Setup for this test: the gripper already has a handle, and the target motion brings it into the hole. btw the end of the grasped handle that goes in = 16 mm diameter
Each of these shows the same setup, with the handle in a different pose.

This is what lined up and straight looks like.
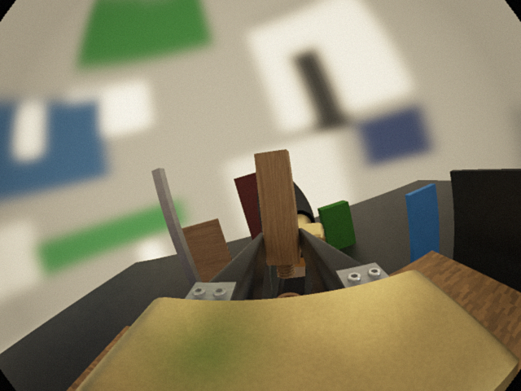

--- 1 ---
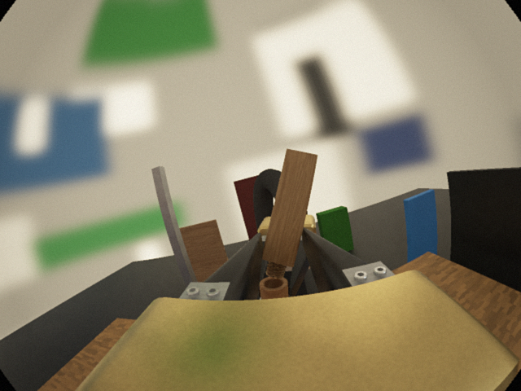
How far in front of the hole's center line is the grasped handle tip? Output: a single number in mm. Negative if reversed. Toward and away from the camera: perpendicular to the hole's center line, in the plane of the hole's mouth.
5
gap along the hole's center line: 11 mm

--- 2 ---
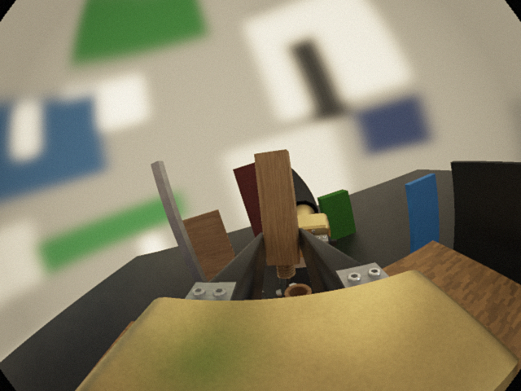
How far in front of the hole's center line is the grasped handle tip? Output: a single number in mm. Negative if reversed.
5
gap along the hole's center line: 25 mm

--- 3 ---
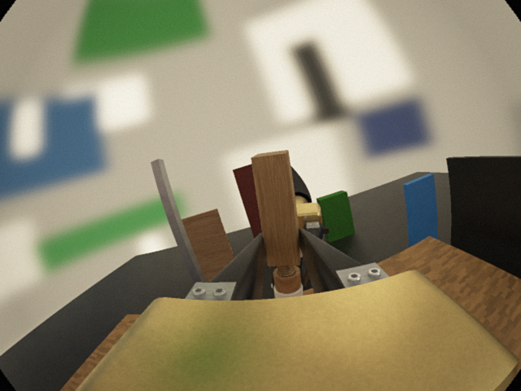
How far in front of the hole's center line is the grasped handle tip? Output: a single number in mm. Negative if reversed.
9
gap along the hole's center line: 6 mm
